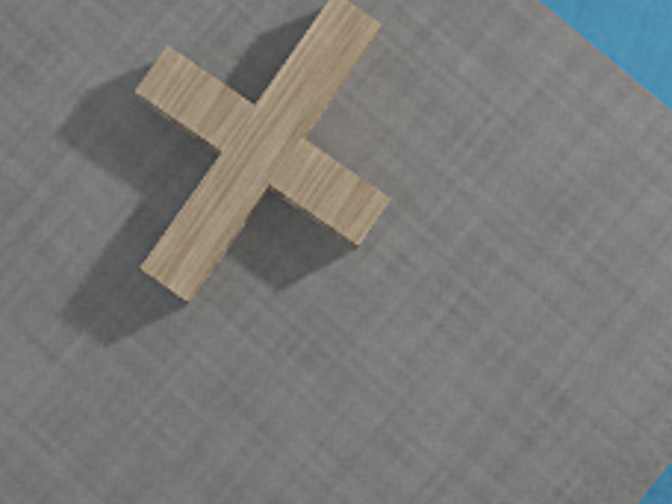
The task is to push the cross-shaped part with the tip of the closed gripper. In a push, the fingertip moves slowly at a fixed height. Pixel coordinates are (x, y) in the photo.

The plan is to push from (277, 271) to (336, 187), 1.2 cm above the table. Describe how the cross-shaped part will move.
It slides, and turns counterclockwise by about 20° (seen from above).
